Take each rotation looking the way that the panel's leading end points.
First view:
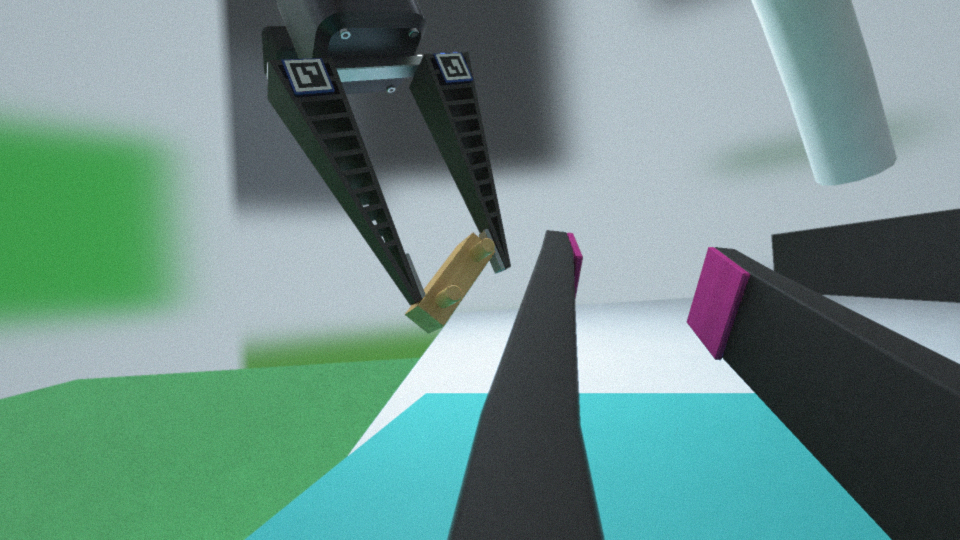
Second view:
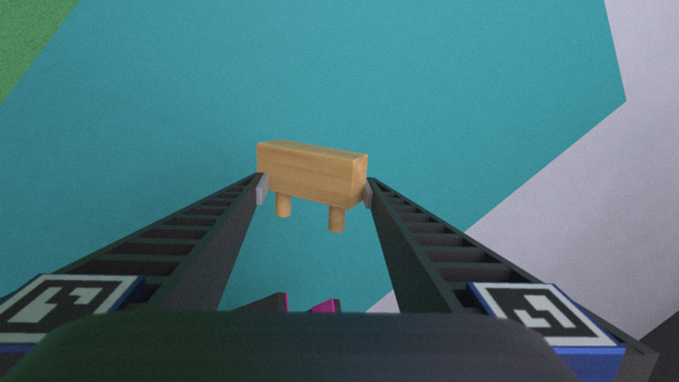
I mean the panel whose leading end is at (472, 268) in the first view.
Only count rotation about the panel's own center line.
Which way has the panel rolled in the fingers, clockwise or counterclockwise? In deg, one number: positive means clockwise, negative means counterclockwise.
31
